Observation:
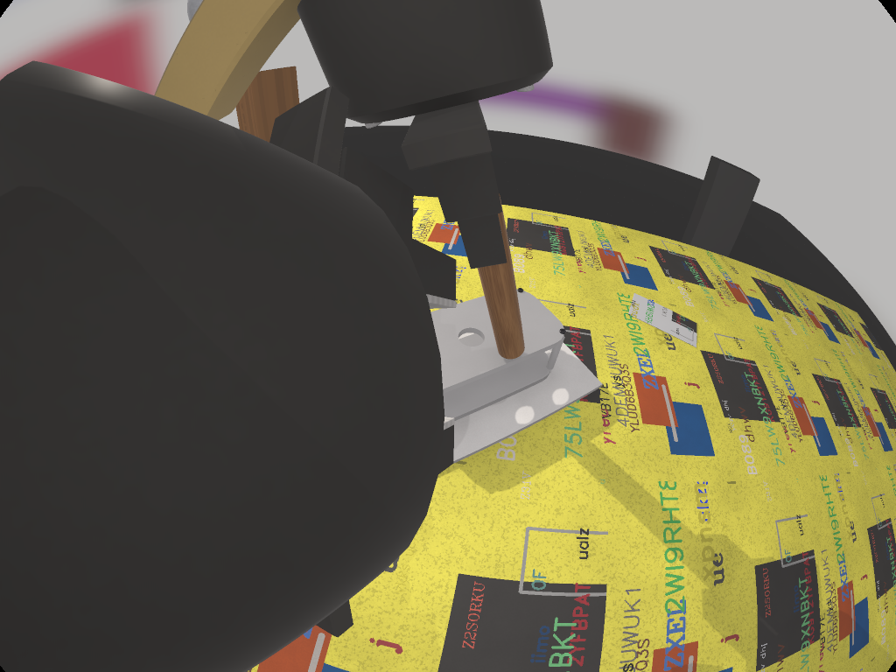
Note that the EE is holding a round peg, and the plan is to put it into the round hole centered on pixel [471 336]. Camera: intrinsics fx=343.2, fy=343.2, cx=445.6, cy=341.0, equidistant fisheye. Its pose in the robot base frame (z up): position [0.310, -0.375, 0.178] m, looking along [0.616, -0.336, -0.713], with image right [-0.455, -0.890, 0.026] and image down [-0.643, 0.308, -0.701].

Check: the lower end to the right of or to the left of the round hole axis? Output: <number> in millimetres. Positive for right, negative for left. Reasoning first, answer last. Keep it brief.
Lower end at [511, 347], round hole at [471, 336]
Gap along the axis ≈ 5.2 mm
Pushed straight in, it lands at [509, 354]
Its miss has a component of 40.7 px right
Scale that way ≈ 1.77 px/mm
Offset = 40.7 / 1.77 = 23.0 mm
Final answer: 23.0

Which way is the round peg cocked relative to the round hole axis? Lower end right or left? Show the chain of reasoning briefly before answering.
Lower end at [511, 347]
50 mm back along its center line: [497, 279]
If it were straight, that would be at [528, 270]
The difference has a component of 29.1 px left
At about 2.26 px/mm, that's 29.1 / 2.26 = 12.9 mm
Its upper end leans asin(12.9 / 50) = 15° that way, so its lower end points right
Final answer: right

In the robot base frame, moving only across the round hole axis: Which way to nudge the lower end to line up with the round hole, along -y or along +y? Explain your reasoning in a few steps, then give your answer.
Move right ≈ -23.0 mm, along [-0.63, -0.78, 0.00]
Move to the far side ≈ 8.5 mm, along [0.78, -0.63, 0.00]
y: -23.0 × -0.78 + 8.5 × -0.63 = 12.6 mm
Final answer: +y

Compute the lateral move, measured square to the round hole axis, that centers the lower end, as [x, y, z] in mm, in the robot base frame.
[21.1, 12.4, 0.0]

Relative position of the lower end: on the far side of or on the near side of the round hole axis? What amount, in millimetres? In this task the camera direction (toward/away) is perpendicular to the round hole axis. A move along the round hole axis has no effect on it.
near side, 8.5 mm

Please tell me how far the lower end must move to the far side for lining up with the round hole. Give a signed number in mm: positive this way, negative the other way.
8.5

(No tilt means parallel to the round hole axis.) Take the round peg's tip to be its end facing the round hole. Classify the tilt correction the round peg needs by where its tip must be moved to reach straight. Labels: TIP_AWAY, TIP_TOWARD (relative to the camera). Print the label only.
TIP_TOWARD

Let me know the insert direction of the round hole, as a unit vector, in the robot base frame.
[0.00, 0.00, -1.00]

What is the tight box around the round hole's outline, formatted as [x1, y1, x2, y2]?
[458, 327, 484, 346]

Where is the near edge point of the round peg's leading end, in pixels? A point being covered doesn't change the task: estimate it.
[510, 359]

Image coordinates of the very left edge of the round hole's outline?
[458, 334]

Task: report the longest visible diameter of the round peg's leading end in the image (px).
27 px

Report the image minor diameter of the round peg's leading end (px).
22 px

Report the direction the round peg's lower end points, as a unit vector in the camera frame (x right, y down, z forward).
[0.26, 0.61, 0.75]

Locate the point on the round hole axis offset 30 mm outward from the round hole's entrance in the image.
[475, 295]
